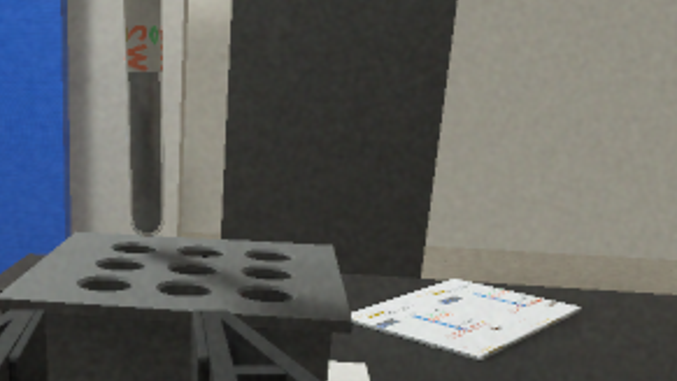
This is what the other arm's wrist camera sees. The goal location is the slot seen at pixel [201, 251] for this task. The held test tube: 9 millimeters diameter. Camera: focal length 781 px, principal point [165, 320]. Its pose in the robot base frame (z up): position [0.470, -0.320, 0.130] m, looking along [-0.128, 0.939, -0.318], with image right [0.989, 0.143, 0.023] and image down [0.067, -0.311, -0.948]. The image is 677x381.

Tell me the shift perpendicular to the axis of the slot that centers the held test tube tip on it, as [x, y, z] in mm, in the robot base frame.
[14.1, 1.0, 0.0]
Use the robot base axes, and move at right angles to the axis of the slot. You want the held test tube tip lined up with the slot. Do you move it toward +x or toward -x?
+x
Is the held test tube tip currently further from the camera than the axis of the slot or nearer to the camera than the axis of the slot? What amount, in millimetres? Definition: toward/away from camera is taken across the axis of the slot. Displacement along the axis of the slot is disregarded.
Hard to tell from this view: somewhere between 8 mm nearer and 3 mm further. I'd look again from closer, or from another side.
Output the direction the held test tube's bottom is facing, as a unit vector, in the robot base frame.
[0.04, 0.00, -1.00]
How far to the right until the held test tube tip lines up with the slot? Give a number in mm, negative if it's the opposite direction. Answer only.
14
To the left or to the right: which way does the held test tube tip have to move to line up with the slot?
right
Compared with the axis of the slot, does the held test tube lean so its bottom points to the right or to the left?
right
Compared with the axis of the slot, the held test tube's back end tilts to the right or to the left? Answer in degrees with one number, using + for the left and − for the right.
2.0
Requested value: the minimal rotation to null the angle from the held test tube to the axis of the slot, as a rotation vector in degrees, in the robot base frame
[0, 2, 0]
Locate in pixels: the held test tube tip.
[147, 236]
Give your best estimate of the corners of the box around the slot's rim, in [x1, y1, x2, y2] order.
[179, 246, 223, 256]
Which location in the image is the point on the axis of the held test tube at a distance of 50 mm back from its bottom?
[143, 30]
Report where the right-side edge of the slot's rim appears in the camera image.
[223, 251]
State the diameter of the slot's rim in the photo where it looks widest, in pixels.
44 px
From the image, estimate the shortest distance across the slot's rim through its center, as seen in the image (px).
10 px
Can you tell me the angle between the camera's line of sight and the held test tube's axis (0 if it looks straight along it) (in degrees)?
78.2°
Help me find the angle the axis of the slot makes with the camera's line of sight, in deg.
76.6°
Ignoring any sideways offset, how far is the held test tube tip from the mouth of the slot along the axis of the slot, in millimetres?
3 mm
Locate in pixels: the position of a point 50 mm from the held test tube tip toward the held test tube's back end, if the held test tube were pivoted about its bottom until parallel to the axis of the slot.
[150, 30]
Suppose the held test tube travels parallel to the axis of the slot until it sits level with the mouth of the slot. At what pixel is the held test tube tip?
[147, 249]
